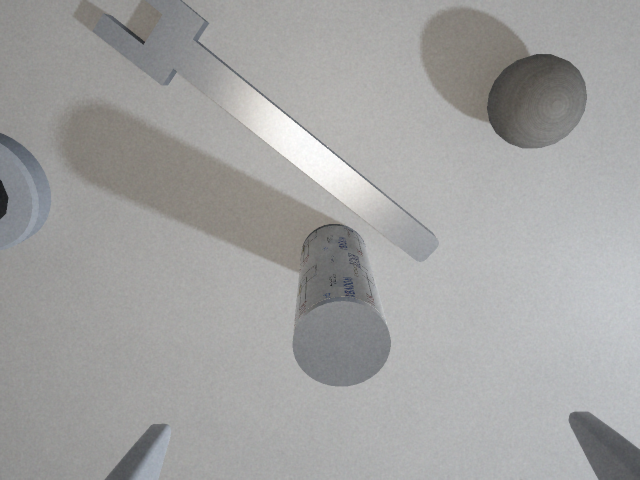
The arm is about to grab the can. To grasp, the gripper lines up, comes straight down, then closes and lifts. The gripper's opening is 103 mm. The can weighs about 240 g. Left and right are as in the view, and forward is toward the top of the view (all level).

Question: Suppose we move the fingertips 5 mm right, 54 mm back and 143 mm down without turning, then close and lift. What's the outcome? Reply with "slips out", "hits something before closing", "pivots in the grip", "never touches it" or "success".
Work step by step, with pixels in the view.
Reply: Open fingertips: (261, 329) and (437, 324)
Their height above the table: 112 mm
Way in: clear.
The fingers overlap it by 22 mm from their tips.
Width at the pads: 53 mm
Once gripped, the pads press on it head-on.
Weight: about 240 g
Center of mass: (337, 291), 2 mm horizontally from the middle of where it's gripped
The pads can hold that.
Answer: success
